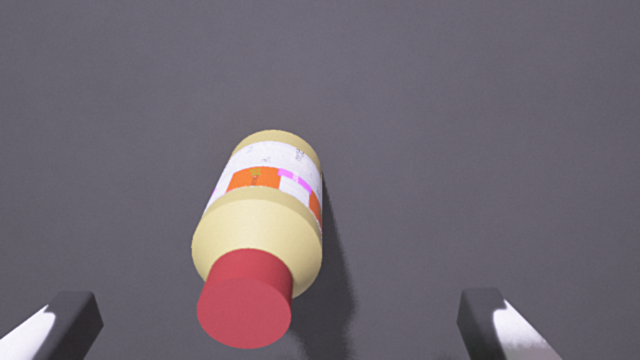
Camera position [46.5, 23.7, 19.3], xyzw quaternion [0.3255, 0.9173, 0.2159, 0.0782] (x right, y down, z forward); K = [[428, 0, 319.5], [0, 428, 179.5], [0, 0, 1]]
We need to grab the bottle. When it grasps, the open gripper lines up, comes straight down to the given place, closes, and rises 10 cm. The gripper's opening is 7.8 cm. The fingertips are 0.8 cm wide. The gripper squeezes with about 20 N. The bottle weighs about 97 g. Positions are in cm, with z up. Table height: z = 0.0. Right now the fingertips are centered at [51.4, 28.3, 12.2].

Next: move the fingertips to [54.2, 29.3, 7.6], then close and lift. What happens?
It's held firmly, and lifts cleanly.
